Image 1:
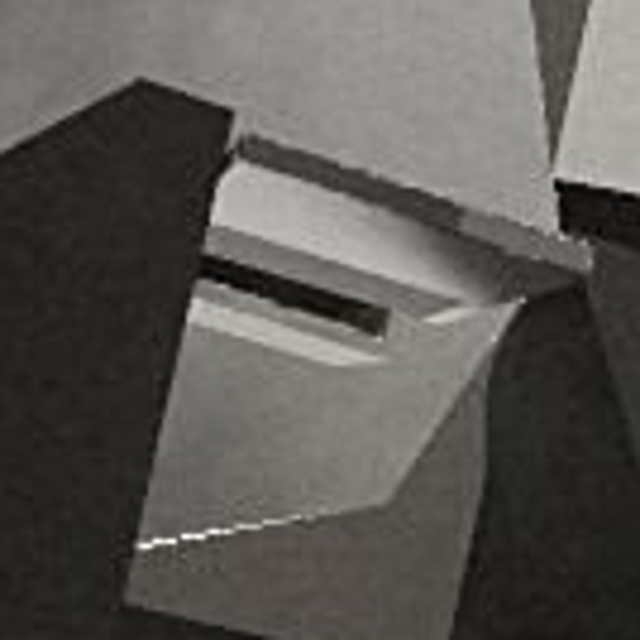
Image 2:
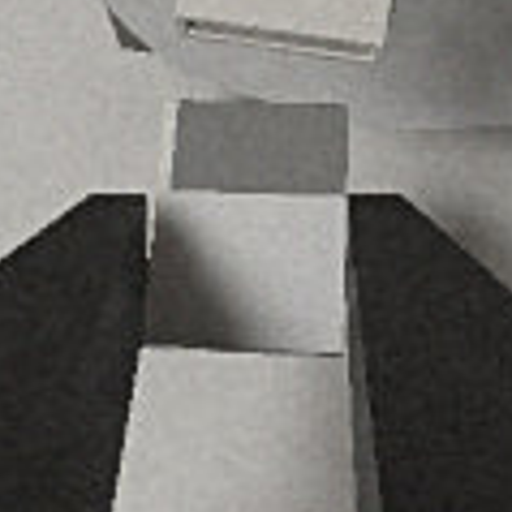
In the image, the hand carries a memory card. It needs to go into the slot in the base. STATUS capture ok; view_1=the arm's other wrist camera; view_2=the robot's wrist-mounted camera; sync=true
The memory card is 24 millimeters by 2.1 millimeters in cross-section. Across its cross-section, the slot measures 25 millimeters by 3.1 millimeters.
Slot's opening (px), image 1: (260, 278)
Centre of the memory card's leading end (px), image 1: (308, 271)
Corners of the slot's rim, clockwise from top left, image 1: (132, 216), (388, 303), (380, 336), (121, 250)
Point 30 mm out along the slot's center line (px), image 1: (395, 239)
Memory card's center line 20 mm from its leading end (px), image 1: (372, 234)
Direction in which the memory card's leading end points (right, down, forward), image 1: [-0.32, 0.26, 0.91]
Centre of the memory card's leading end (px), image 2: (258, 104)
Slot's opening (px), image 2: (279, 41)
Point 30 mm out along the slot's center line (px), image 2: (234, 256)
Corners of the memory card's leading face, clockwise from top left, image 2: (166, 98), (349, 103), (349, 110), (168, 105)
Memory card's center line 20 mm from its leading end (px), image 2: (248, 253)
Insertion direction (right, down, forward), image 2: [0.18, -0.86, 0.48]
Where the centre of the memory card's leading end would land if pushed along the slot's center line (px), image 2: (271, 40)
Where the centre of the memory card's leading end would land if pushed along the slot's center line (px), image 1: (271, 281)

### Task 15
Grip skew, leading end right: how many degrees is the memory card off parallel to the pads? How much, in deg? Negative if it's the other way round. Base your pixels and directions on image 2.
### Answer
3

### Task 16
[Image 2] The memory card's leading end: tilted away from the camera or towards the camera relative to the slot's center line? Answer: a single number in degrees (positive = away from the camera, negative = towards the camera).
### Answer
1

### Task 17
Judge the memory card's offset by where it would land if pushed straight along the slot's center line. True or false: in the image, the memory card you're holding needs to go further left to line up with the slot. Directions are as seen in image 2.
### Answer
False

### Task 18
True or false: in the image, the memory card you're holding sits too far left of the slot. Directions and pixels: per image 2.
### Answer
True

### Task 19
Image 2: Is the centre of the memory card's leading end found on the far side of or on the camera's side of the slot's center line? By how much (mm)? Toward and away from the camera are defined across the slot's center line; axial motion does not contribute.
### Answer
0.2 mm to the far side

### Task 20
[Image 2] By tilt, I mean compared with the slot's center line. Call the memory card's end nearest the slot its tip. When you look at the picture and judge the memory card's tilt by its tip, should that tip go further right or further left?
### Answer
The tip should go further right.

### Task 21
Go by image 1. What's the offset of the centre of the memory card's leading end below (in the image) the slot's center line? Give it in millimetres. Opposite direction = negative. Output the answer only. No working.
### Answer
0.6

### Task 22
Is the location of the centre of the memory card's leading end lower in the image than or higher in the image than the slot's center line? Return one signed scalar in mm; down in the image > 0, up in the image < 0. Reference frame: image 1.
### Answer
0.6
